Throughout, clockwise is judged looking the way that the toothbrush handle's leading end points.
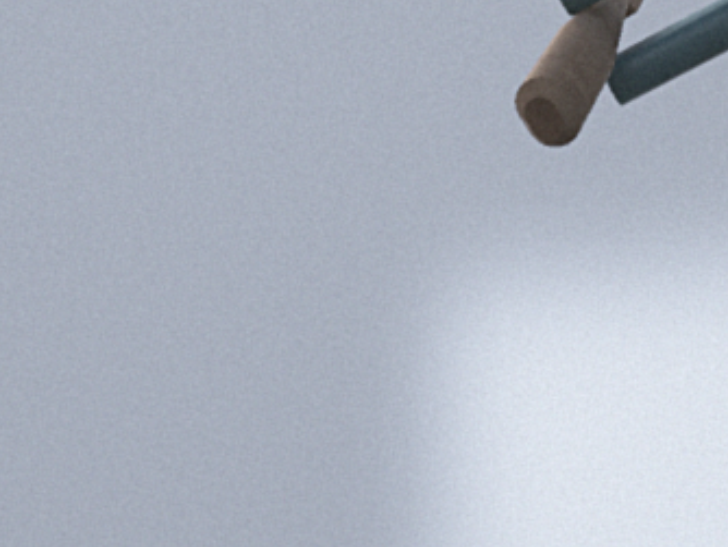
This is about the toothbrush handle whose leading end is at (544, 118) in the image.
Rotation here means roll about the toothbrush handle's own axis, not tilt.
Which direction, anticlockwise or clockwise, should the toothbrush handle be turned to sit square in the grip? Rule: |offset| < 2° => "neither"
anticlockwise
